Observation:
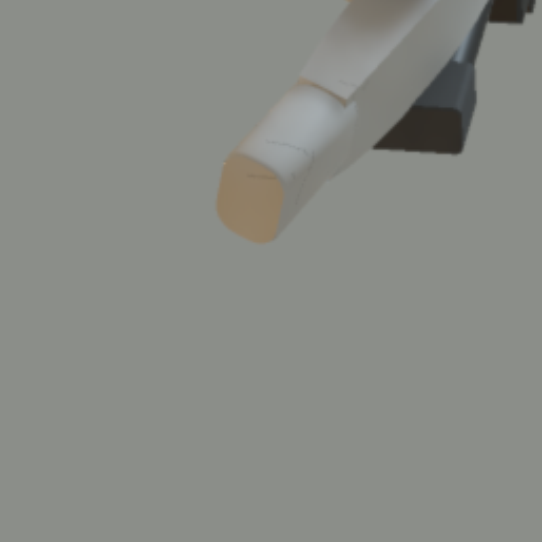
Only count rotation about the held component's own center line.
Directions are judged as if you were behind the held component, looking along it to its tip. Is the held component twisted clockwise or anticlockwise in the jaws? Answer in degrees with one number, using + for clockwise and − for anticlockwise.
-16

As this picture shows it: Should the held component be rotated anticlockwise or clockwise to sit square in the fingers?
anticlockwise

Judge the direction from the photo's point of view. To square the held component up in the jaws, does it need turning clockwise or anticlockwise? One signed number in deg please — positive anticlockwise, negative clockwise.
16

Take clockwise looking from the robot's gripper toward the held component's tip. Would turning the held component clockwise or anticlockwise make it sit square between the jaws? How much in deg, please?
16° clockwise
